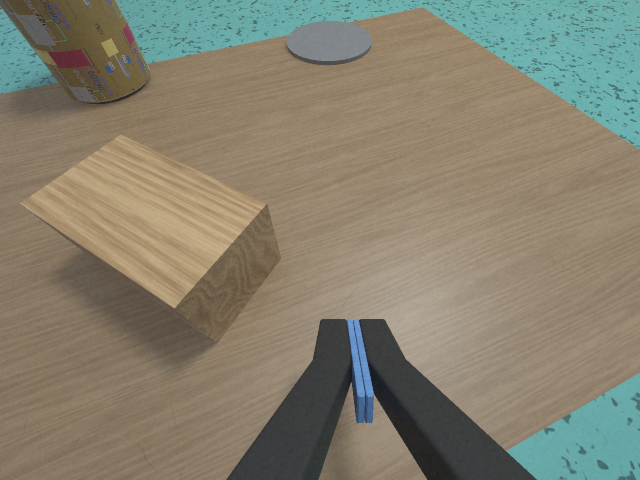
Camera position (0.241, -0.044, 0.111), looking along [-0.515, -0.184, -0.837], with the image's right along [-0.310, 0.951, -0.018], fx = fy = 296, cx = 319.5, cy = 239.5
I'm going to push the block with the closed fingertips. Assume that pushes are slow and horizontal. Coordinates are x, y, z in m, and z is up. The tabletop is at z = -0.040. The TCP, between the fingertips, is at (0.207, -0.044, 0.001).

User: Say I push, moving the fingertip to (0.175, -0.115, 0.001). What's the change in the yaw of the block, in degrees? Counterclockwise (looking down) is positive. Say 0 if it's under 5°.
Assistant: 11
